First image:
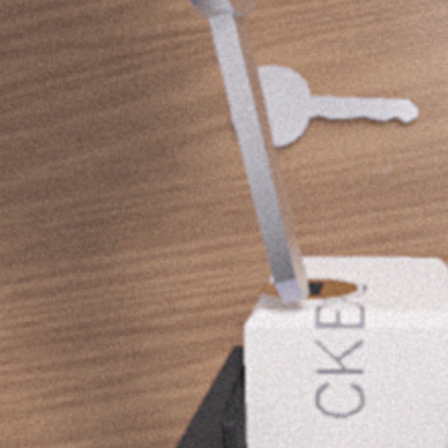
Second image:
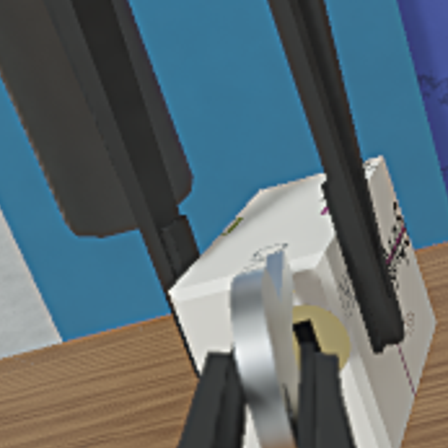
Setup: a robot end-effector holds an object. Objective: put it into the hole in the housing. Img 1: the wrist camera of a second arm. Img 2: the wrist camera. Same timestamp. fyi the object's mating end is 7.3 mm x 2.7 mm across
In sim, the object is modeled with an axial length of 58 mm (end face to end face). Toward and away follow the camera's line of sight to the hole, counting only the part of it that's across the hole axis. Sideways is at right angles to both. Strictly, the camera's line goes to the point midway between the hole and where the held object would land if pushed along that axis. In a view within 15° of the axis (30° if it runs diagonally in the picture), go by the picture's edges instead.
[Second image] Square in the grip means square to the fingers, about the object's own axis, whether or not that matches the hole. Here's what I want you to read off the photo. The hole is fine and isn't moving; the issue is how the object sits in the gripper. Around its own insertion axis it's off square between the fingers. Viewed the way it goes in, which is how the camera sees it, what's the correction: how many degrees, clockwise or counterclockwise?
15 degrees clockwise

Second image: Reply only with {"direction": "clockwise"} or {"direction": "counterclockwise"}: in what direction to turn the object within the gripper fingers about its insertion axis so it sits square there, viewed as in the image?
{"direction": "clockwise"}

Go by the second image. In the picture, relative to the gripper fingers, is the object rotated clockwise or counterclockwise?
It's rotated counterclockwise.

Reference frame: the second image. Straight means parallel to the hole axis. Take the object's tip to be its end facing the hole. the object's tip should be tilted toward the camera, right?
yes

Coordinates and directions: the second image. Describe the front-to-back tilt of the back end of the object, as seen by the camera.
Leaning toward the camera

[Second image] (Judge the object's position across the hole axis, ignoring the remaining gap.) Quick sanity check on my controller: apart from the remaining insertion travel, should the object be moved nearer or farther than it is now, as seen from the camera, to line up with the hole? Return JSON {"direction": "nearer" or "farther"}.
{"direction": "farther"}

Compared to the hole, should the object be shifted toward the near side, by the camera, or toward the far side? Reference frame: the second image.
Toward the far side, 9.4 mm.

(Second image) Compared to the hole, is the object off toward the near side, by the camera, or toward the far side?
Toward the near side, 9.4 mm.

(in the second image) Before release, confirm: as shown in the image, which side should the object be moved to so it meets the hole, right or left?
Right

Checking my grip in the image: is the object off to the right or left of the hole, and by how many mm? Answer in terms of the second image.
Left, 9.5 mm

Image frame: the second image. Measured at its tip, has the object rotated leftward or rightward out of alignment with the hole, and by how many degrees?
Leftward, 9°

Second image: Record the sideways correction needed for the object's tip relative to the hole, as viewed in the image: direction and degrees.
Right, 9°

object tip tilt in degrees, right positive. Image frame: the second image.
-9
